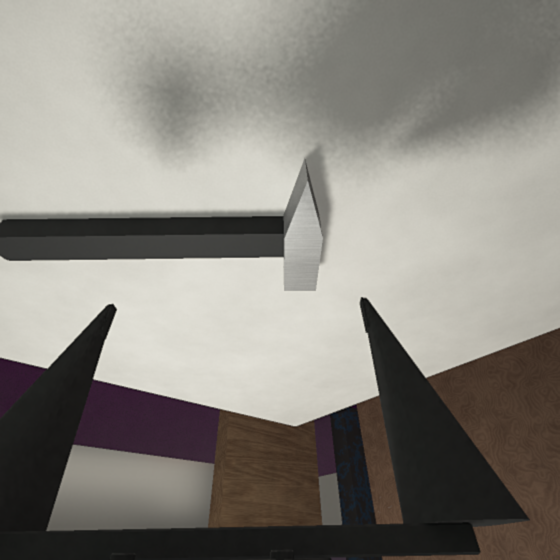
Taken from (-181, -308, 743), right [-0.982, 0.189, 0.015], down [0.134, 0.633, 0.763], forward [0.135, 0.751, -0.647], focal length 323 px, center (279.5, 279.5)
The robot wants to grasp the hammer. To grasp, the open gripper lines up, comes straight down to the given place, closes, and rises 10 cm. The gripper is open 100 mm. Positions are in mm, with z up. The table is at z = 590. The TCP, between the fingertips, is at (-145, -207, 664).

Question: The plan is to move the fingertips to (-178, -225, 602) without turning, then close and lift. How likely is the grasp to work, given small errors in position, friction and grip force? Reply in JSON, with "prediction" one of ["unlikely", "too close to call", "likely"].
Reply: {"prediction": "too close to call"}
